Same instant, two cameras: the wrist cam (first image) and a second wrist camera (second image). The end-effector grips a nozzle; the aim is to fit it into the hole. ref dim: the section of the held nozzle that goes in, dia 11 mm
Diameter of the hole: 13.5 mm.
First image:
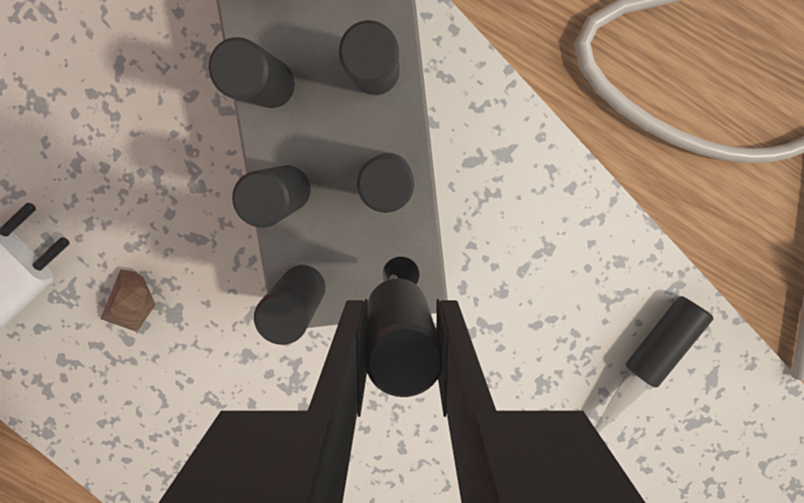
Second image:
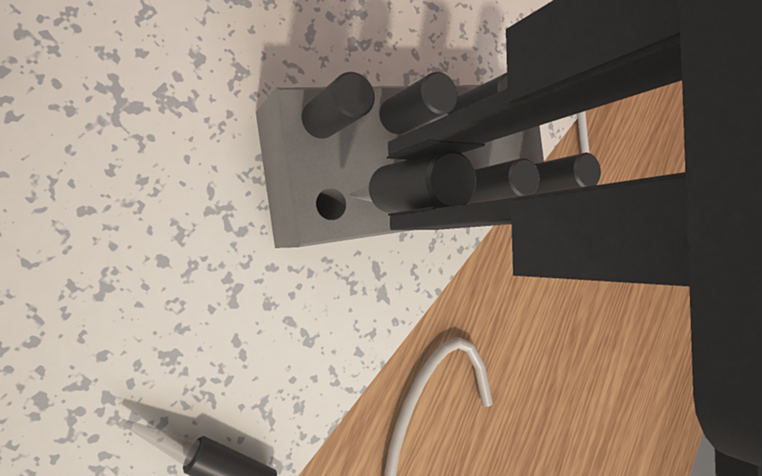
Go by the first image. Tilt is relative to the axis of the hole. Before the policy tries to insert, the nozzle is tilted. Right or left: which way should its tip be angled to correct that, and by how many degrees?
Right, 3 degrees
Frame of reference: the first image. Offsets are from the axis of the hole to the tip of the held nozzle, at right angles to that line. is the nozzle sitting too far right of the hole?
no
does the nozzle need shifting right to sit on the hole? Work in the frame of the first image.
yes
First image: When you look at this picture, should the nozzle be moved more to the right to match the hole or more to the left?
right
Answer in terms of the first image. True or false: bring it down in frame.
True
